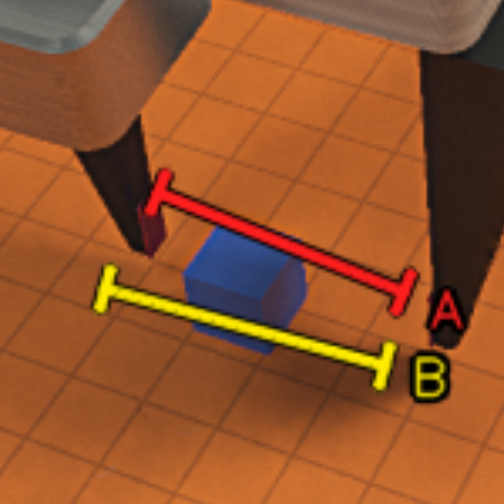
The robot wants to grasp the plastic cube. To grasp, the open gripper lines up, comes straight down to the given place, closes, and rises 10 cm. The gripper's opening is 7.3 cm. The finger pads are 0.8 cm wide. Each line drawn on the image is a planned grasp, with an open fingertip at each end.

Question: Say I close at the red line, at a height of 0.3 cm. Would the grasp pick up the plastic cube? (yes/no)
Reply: no
